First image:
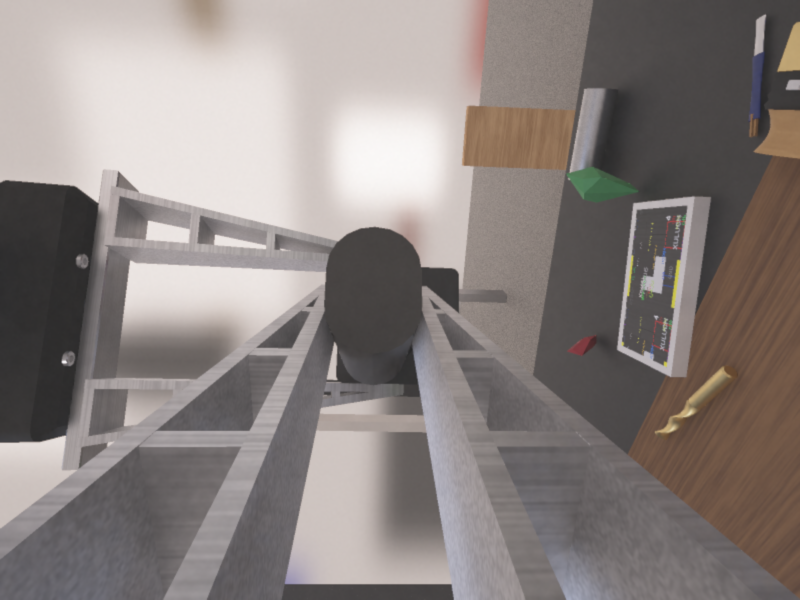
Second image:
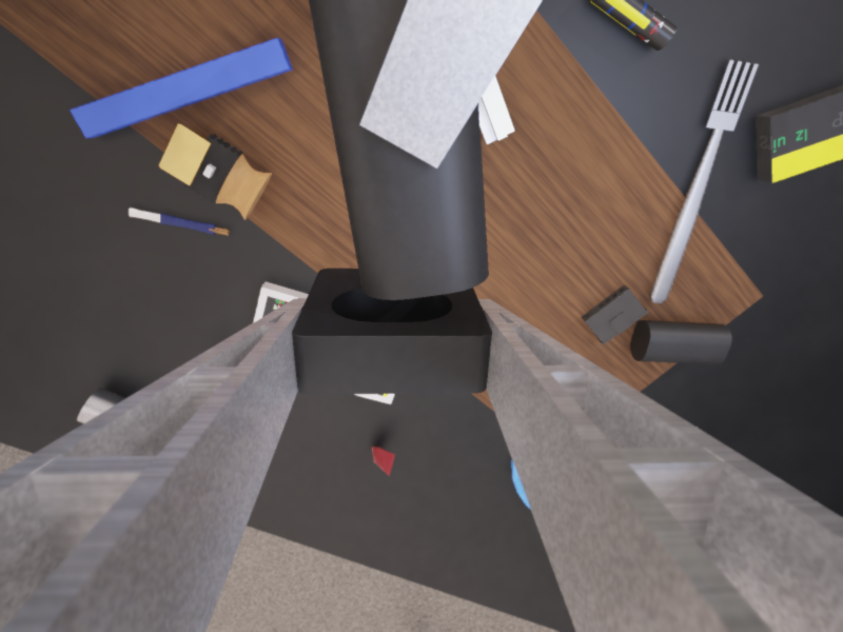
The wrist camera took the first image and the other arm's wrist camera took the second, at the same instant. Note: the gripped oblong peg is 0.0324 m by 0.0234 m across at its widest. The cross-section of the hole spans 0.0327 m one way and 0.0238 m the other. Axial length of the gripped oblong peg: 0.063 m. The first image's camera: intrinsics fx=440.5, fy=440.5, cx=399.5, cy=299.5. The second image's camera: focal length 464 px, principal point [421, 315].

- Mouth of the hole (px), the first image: [387, 322]
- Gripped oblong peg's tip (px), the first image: [374, 341]
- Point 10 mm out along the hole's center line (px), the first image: [387, 320]
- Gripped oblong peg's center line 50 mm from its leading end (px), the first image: [373, 302]
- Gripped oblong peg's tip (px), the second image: [425, 278]
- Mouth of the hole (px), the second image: [392, 303]
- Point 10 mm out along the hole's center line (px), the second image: [392, 268]
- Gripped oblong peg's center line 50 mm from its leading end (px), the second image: [397, 55]
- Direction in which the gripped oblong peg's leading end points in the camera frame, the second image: [0.12, 0.90, 0.42]
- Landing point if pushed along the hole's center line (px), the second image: [424, 310]
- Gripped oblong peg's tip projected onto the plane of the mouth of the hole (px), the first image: [374, 343]

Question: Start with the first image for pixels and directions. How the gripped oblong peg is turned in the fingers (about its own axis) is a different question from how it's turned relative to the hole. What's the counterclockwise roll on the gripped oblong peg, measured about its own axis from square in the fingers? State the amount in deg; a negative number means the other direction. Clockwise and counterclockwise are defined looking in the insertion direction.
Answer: 0.0

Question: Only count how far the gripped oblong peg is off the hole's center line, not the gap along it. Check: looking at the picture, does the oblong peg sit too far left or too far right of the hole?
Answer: Too far left

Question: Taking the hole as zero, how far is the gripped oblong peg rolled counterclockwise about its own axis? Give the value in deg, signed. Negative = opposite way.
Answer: 0.7

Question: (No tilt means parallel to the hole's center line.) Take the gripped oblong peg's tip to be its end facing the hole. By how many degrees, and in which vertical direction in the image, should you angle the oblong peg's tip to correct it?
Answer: 8.3° up

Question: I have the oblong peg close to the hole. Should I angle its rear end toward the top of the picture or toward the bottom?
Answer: Bottom

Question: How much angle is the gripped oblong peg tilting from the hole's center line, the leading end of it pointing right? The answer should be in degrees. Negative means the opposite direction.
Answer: 0.1

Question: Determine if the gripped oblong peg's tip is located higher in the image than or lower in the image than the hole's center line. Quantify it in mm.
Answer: Lower, 8.2 mm

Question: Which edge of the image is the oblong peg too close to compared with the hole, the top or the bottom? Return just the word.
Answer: bottom

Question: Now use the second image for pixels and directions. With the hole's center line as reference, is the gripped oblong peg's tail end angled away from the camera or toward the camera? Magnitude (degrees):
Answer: Toward, 0.6°

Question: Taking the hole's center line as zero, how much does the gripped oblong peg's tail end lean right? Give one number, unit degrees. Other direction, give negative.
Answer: -8.2

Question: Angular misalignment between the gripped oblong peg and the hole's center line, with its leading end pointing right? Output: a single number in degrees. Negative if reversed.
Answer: 8.2
